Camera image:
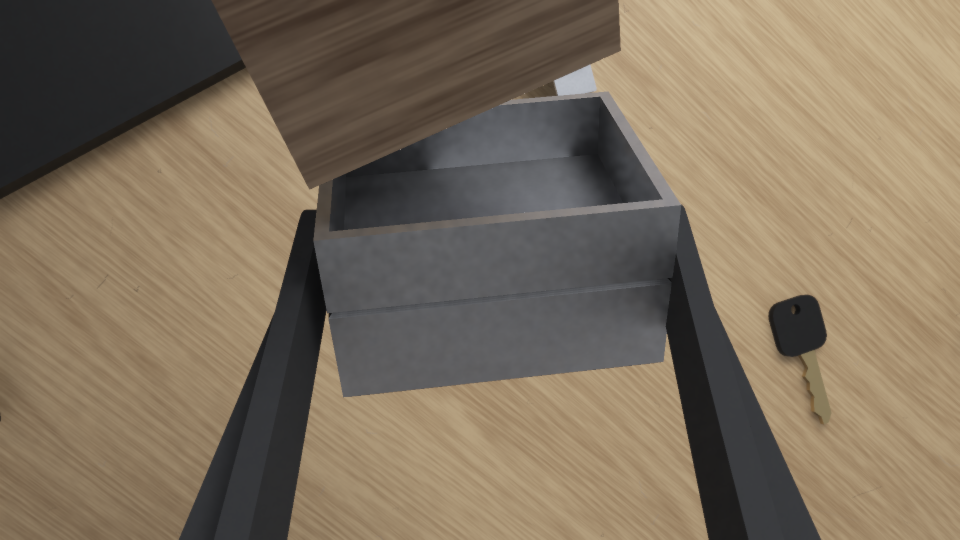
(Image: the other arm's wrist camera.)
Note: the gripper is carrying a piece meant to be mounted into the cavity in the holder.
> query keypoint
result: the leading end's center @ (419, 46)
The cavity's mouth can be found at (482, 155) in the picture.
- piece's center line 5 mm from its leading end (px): (411, 19)
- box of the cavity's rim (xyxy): [328, 96, 662, 231]
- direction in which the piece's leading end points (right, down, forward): [0.17, 0.58, 0.79]
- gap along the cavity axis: 18.3 mm
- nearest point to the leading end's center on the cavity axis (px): (477, 45)
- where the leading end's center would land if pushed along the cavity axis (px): (429, 154)

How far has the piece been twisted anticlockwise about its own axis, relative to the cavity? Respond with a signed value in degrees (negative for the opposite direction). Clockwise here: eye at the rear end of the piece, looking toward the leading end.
15

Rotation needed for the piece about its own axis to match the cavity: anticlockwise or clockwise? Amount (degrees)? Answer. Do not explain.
15° clockwise

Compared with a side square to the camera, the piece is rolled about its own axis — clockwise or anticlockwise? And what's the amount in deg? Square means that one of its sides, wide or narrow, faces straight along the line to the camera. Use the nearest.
11° anticlockwise

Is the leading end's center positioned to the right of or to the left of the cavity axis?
left

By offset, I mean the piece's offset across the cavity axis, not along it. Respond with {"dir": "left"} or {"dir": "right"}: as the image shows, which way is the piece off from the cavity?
{"dir": "left"}

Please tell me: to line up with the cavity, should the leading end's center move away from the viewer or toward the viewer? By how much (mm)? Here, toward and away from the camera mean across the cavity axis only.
1.4 mm toward

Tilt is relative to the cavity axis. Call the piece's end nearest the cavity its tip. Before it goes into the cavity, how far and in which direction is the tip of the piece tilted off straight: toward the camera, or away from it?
19° away from the camera

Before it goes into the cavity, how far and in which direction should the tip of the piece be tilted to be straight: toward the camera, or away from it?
19° toward the camera
